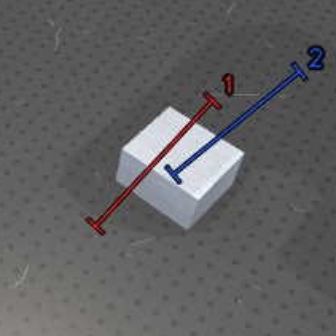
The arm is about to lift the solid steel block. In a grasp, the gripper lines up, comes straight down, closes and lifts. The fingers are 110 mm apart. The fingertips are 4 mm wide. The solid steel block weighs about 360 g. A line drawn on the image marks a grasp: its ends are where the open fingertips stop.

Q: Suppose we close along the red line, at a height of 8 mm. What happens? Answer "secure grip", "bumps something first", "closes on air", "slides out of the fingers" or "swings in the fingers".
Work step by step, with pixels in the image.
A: Open fingertips: [95, 226] and [212, 100]
Way in: clear.
The fingers overlap it by 18 mm from their tips.
Width at the pads: 39 mm
Once gripped, the pads press on it head-on.
Weight: about 360 g
Center of mass: [178, 167], 12 mm horizontally from the middle of where it's gripped
The pads can hold that.
Answer: secure grip
